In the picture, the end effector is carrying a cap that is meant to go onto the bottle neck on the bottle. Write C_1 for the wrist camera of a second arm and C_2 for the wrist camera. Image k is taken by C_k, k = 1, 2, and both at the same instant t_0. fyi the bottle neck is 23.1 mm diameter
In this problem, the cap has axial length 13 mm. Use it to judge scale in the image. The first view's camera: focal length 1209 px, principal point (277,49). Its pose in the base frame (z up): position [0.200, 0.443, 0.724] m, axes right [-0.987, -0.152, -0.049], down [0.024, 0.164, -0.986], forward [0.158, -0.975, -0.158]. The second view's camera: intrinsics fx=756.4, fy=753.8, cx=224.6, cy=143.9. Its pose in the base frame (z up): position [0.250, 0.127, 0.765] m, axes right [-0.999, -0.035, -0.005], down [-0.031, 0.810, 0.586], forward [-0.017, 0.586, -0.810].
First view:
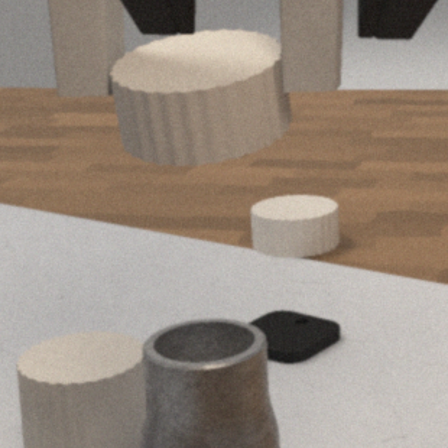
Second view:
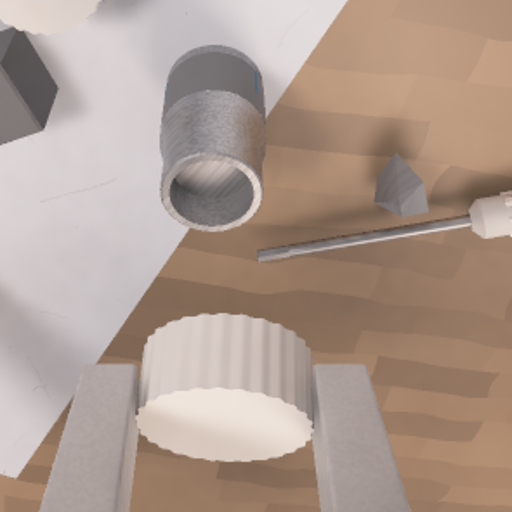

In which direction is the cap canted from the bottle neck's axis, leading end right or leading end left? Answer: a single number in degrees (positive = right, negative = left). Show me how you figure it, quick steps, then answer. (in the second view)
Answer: Leading end at (227,356)
10 mm back along its center line: (224,410)
If it were straight, that would be at (227,404)
The difference has a component of 2.6 px left
At about 5.85 px/mm, that's 2.6 / 5.85 = 0.4 mm
Its back end leans asin(0.4 / 10) = 2° that way, so its leading end points right
Final answer: 2
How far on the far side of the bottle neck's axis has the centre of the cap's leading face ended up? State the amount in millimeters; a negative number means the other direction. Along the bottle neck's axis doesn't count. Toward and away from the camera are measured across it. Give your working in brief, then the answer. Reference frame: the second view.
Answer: The second view: leading end at (227,356), bottle neck at (211,194)
The first view: leading end at (207,128), bottle neck at (204,341)
Let g be the gap along the axis, d the offset away from the second view's camera, and s the offset to the right in the second view
s ≈ 3.7 mm
In the second view it looks 29.2 mm out along the axis: 0.64 g + 0.77 d - 0.01 s = 29.2
In the first view it looks 36.5 mm out along the axis: 0.92 g - 0.37 d - 0.08 s = 36.5
Solving: g = 41.4 mm, d = 3.5 mm
Final answer: 3.5
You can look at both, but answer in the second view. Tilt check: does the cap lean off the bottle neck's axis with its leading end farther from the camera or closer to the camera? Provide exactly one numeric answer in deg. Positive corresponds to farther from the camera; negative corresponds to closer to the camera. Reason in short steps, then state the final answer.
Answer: Leading end at (227,356)
10 mm back along its center line: (224,410)
If it were straight, that would be at (227,404)
The difference has a component of 6.7 px farther from the camera
At about 3.53 px/mm, that's 6.7 / 3.53 = 1.9 mm
Its back end leans asin(1.9 / 10) = 11° that way, so its leading end points closer to the camera
Final answer: -11
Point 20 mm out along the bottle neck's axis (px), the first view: (197,237)
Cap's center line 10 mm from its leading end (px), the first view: (199,76)
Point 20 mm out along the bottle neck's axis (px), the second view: (209,258)
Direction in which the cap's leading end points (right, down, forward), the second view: [0.05, -0.73, 0.68]
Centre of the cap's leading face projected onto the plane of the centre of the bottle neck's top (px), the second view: (228,207)
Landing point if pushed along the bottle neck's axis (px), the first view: (220,349)
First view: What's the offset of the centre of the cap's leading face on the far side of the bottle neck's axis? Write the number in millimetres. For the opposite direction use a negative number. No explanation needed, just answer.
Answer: -4.4
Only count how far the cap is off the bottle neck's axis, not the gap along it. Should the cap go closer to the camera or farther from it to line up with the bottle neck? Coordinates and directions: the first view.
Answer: Farther
